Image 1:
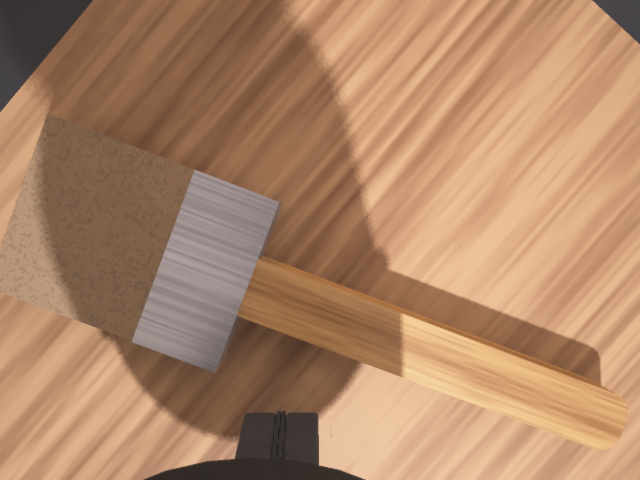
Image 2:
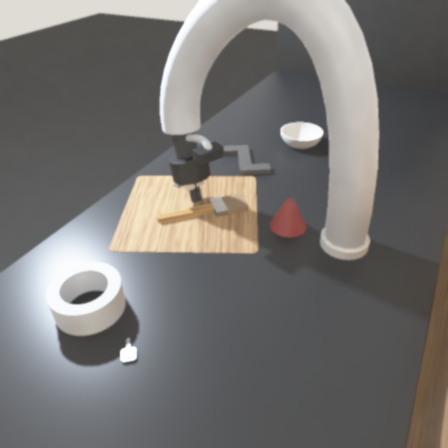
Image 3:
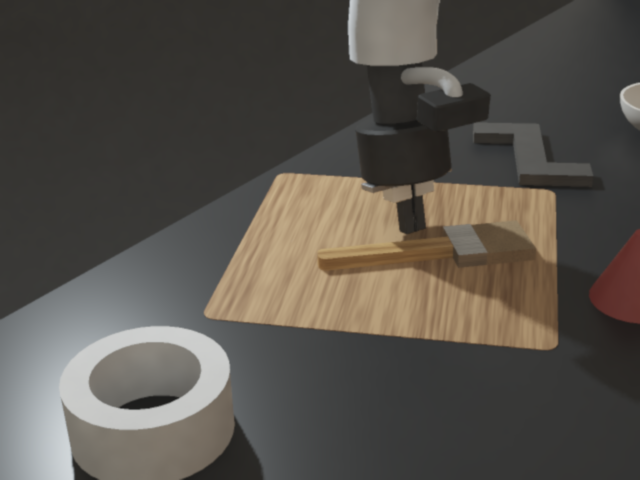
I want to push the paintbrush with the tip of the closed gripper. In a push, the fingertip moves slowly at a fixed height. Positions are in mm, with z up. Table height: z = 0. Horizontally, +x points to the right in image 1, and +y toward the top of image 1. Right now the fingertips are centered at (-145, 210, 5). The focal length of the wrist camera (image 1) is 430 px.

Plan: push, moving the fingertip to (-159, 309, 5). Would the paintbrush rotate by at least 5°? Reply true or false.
true
